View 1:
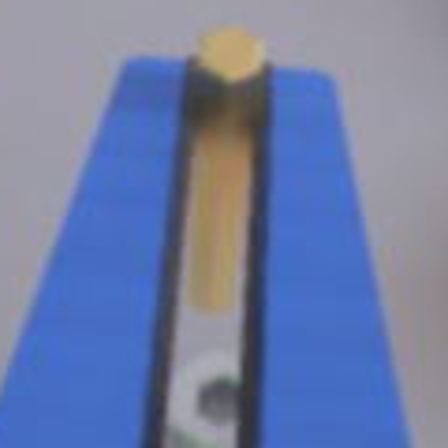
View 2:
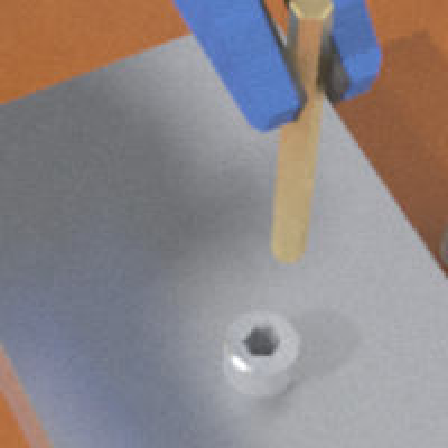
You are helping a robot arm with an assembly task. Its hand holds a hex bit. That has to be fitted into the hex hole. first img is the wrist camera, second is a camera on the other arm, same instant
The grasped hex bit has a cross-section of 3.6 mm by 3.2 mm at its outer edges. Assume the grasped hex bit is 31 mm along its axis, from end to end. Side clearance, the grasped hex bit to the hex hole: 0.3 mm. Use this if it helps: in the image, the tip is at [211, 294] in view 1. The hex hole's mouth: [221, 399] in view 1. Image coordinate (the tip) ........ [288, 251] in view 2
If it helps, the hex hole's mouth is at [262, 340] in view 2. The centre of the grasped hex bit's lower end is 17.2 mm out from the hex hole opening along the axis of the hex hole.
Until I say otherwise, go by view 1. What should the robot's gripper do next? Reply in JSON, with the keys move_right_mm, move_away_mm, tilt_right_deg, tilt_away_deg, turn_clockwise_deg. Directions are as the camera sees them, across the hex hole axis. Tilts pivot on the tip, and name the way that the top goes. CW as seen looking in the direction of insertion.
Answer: {"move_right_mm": 0.9, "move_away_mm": -1.6, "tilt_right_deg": -1, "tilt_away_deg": 0, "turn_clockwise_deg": 0}
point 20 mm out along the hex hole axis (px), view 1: [224, 298]
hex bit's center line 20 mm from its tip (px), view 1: [222, 157]
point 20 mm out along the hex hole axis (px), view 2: [275, 225]
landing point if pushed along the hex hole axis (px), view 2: [276, 347]
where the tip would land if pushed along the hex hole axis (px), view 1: [209, 380]

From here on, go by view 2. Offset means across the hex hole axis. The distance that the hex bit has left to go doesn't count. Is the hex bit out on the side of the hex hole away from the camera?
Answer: No

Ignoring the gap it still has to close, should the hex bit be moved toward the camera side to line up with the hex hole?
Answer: No
